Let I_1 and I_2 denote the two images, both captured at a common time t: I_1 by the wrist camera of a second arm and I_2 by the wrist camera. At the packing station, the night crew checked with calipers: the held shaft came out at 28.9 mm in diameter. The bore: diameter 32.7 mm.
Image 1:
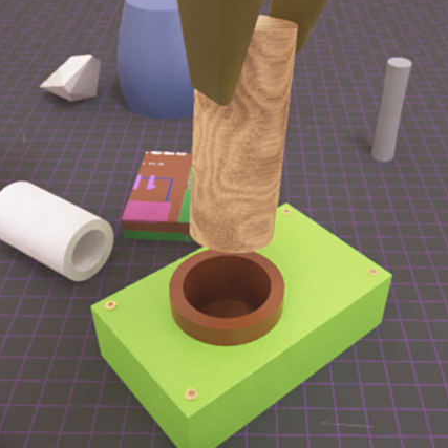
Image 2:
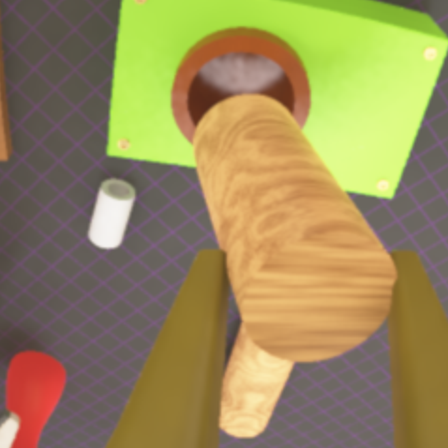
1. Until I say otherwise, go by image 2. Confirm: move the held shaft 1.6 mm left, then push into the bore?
Not yet. Swing the held shaft's tail end 11.0° left and 4.4° farther from the camera, pivoting on its tip. Then make that move, and guide it straight in.
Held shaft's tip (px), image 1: [232, 231]
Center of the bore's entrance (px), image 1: [227, 285]
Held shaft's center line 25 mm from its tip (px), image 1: [237, 163]
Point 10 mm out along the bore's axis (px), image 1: [226, 265]
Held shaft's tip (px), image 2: [246, 144]
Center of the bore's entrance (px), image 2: [240, 102]
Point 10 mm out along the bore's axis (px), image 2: [240, 116]
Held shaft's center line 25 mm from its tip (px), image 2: [266, 187]
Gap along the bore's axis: 25.3 mm
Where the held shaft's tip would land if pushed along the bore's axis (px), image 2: [246, 105]
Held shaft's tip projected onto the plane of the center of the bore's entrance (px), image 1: [232, 284]
